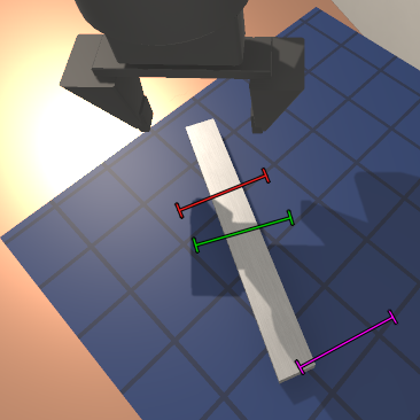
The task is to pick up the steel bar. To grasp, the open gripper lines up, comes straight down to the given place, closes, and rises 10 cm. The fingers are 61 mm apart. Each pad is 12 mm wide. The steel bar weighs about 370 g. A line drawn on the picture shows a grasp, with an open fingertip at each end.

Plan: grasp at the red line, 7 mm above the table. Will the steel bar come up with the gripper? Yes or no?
Yes
